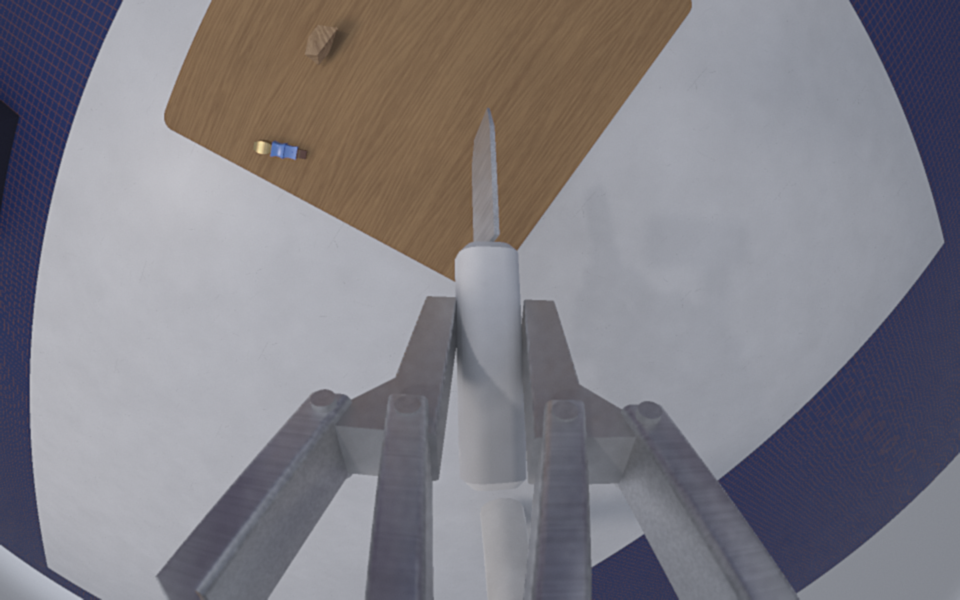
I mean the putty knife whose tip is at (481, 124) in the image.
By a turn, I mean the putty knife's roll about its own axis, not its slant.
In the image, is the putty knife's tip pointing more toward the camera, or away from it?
Away
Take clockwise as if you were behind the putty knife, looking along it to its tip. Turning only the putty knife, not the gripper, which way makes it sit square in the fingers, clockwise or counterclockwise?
Counterclockwise
